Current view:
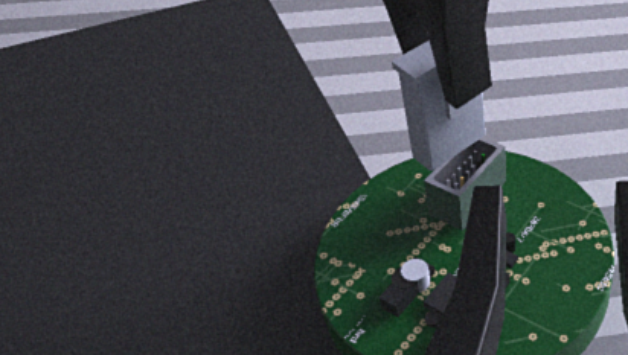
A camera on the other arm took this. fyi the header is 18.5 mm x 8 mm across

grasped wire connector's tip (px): x=449, y=145
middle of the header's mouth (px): x=465, y=163
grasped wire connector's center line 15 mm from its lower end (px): x=444, y=100
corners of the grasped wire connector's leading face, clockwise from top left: x=411, y=156, x=466, y=120, x=486, y=135, x=431, y=172
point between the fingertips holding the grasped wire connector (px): x=449, y=76
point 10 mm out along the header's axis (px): x=463, y=134
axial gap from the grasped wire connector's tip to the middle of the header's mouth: 9 mm
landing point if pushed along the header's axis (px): x=451, y=170
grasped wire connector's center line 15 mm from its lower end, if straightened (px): x=445, y=98
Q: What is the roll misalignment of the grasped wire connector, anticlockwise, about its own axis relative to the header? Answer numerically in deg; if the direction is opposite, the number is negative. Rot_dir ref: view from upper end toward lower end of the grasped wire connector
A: -14
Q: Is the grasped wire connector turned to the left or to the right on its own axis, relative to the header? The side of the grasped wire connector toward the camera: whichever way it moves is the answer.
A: left
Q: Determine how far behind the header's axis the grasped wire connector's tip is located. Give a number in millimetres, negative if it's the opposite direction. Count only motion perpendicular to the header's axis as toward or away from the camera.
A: -2
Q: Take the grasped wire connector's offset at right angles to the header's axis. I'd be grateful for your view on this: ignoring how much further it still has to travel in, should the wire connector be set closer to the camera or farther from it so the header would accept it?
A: farther
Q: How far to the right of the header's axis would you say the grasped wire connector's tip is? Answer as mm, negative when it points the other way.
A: -4
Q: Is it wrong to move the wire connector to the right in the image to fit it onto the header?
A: No
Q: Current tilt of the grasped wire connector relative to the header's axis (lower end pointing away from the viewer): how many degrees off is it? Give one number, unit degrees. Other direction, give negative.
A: +2
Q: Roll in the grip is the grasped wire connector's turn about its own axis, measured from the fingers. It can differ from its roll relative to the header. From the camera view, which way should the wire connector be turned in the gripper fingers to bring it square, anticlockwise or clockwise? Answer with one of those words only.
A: clockwise
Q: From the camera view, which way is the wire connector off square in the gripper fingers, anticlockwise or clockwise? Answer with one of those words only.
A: anticlockwise
